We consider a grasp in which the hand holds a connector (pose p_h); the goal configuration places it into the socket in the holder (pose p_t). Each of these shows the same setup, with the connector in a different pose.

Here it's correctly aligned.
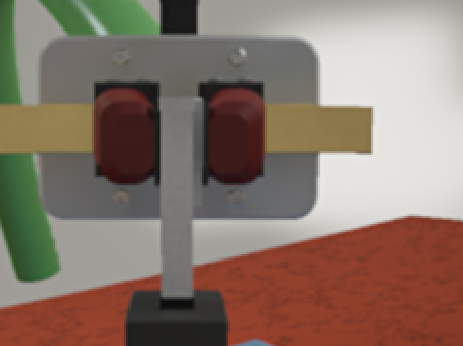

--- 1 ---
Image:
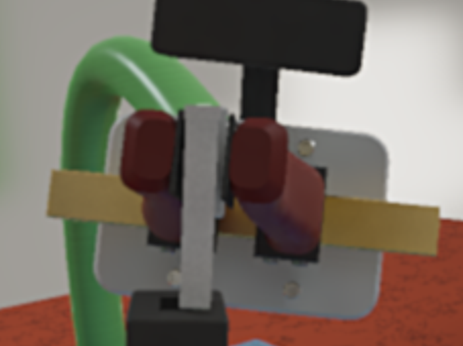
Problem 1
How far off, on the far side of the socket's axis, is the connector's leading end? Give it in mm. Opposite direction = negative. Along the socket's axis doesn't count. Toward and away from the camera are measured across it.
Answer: -1.0

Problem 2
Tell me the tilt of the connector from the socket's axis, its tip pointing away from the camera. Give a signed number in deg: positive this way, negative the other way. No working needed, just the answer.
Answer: 1

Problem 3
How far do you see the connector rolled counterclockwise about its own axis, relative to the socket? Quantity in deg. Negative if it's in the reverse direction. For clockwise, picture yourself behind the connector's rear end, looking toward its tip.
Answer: -1

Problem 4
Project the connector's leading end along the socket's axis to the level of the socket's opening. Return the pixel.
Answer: (194, 305)

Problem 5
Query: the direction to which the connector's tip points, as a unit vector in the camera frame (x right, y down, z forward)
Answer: [-0.03, 0.99, 0.15]

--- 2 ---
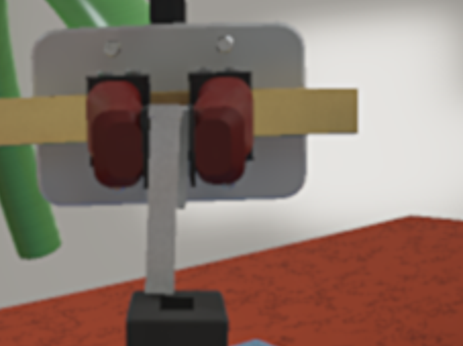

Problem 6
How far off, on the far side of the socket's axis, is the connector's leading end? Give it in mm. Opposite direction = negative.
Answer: 6.4

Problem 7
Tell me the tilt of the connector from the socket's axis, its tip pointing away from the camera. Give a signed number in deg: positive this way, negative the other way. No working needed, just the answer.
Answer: -3

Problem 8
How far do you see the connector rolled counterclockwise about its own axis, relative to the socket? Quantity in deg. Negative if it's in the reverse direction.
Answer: 0

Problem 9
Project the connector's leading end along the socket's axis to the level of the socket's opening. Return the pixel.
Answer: (159, 293)

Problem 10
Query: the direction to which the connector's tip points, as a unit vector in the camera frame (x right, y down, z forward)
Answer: [-0.04, 1.00, 0.08]

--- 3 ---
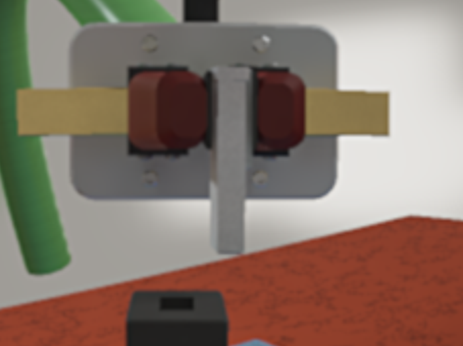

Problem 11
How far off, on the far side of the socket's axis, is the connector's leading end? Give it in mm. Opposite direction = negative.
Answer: 9.5

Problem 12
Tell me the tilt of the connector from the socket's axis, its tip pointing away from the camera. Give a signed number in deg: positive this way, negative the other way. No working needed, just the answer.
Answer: 0

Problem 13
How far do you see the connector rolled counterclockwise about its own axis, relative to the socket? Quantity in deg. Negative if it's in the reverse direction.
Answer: 6

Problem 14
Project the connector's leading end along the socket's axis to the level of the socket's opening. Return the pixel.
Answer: (226, 288)

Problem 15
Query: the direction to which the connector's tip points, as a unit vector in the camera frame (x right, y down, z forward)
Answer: [0.00, 0.99, 0.13]
